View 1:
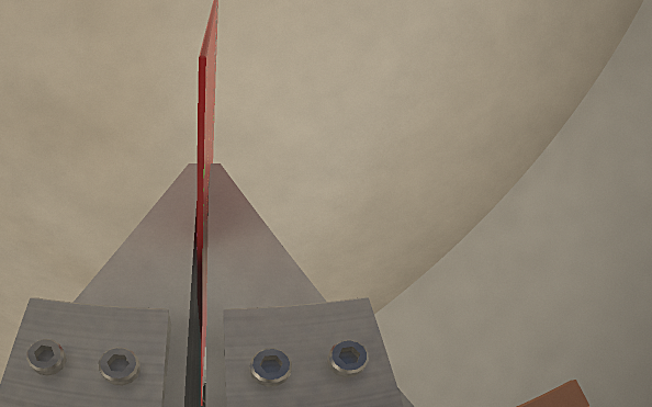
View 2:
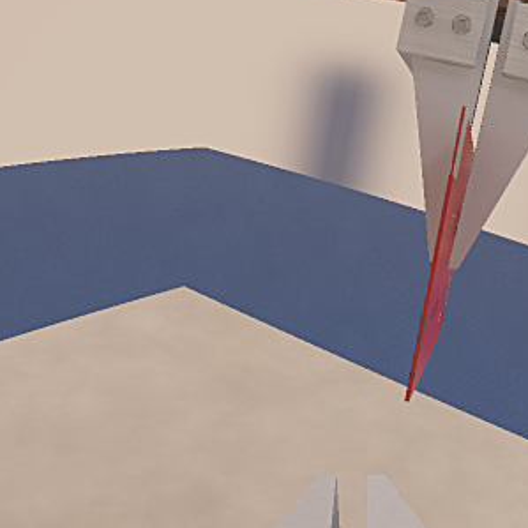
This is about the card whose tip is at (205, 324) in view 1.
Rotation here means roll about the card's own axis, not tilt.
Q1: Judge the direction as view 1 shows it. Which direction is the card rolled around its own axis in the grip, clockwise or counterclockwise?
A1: clockwise
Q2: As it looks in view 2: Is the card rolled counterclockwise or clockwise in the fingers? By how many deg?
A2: 2° counterclockwise
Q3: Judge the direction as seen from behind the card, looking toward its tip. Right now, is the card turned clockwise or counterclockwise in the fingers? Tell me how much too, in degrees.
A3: 2° clockwise
